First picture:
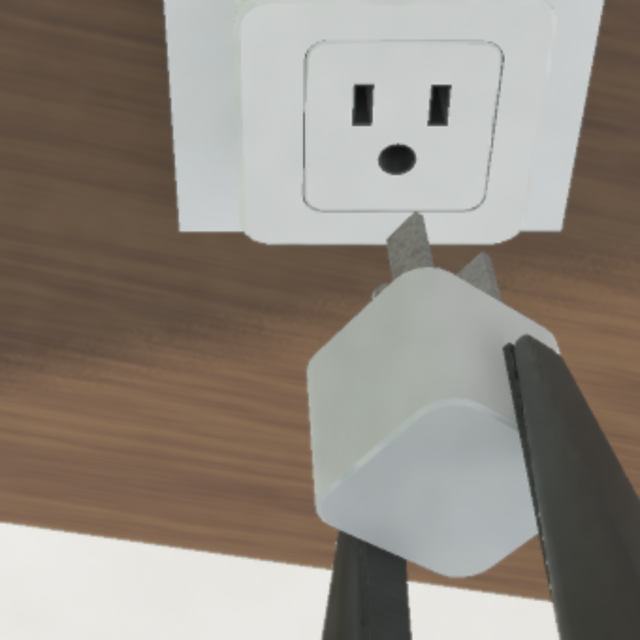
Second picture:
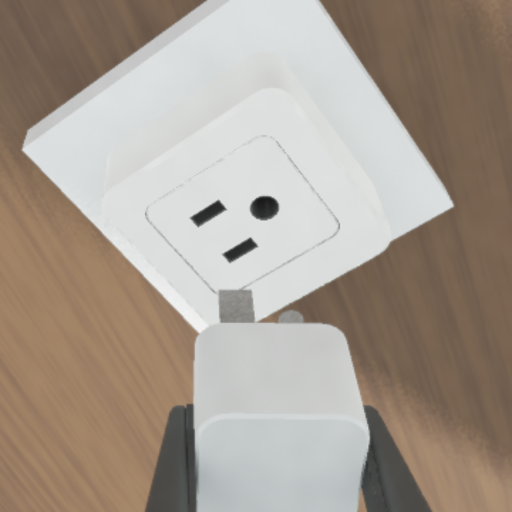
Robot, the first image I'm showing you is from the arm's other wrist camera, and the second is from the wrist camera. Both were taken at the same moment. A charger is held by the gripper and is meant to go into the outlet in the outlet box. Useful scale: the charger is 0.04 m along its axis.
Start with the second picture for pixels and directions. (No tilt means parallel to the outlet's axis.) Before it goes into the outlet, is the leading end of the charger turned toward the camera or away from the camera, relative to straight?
away
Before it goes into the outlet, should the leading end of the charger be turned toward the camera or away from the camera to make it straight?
toward
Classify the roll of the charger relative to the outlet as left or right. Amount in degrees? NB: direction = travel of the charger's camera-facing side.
Right, 37.1 degrees
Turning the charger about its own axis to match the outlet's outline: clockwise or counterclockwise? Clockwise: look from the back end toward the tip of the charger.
Counterclockwise
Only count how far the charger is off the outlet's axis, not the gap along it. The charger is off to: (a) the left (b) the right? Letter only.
b
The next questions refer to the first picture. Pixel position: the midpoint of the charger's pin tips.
[414, 268]
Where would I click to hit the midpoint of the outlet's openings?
[399, 131]
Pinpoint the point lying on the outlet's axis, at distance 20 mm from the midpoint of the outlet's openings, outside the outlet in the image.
[410, 203]
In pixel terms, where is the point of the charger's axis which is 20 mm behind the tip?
[433, 370]
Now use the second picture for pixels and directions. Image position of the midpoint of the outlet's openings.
[242, 221]
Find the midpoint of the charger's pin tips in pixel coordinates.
[260, 318]
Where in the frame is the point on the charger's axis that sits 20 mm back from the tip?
[268, 390]
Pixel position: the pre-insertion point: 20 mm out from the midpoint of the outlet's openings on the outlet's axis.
[249, 274]
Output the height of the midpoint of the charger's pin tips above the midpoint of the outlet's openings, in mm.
34.1 mm
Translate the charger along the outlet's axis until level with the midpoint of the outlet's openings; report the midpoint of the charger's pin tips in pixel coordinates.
[247, 220]
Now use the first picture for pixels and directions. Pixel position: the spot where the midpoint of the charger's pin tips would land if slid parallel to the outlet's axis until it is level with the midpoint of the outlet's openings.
[395, 135]
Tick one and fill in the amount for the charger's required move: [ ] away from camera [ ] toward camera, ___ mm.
Toward camera, 0.8 mm
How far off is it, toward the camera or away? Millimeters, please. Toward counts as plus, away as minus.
-0.8 mm
